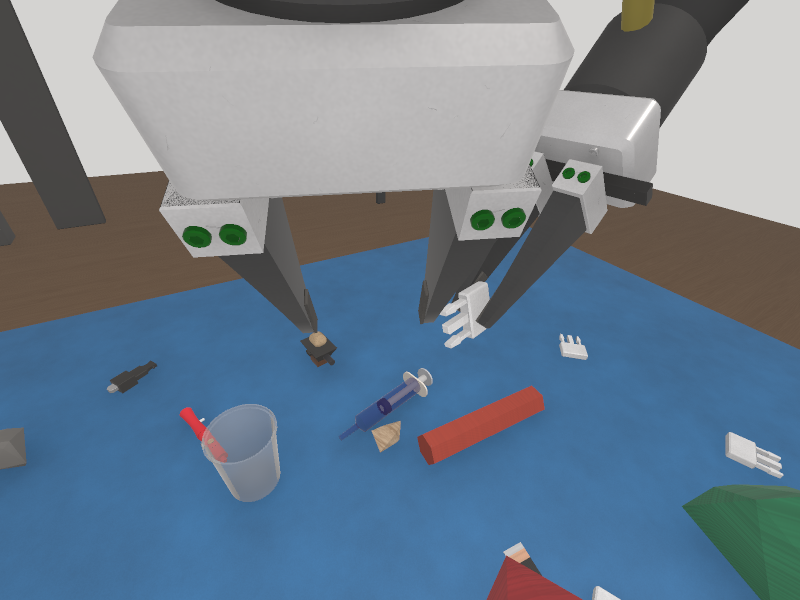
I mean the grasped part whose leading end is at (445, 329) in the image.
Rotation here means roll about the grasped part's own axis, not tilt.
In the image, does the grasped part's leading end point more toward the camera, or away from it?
Toward
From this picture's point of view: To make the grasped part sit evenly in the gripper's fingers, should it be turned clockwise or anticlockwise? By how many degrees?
18° clockwise
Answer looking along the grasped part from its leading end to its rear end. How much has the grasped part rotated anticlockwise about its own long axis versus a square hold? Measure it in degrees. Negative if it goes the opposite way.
18
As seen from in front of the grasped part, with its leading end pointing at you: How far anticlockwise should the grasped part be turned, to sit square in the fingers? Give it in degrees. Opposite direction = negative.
-18
